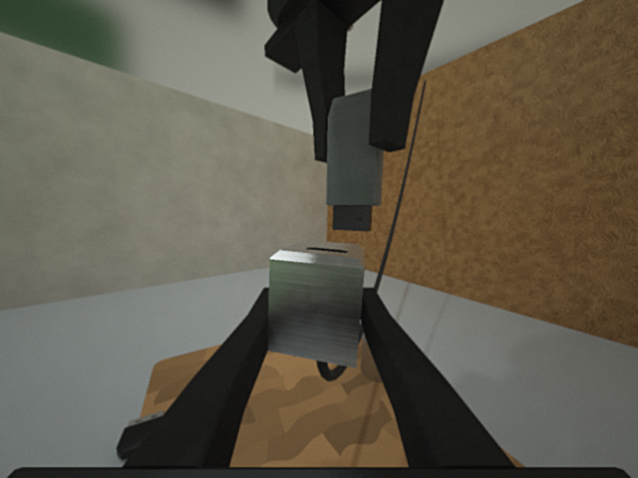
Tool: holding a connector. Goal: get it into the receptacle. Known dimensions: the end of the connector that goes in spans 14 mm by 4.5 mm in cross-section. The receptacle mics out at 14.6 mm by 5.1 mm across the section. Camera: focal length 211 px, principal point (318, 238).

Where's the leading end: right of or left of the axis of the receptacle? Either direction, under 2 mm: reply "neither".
right

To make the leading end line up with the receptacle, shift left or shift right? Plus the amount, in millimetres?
left, 8.6 mm

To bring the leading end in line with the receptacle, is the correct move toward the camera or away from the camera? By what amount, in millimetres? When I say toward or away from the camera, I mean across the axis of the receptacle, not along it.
toward, 4.4 mm

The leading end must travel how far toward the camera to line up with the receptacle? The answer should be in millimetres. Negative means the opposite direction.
+4.4

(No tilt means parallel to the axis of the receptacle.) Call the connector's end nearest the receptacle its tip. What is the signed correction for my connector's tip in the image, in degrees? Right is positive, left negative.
-2.3°

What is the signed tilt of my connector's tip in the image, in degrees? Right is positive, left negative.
2.3°

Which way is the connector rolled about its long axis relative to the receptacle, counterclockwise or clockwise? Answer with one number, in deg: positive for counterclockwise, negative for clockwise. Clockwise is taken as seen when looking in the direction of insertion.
-17.4

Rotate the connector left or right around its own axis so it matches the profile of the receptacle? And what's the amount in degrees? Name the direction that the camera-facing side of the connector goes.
right, 17.4°

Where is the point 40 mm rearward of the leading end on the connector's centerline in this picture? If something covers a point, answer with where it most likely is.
(356, 116)

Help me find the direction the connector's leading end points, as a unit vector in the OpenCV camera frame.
[-0.02, 0.99, 0.10]

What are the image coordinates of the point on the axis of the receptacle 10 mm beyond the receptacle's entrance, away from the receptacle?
(328, 222)

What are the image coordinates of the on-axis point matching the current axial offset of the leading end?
(328, 229)

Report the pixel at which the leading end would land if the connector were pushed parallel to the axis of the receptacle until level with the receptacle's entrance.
(350, 249)

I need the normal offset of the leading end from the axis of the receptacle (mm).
9.7 mm
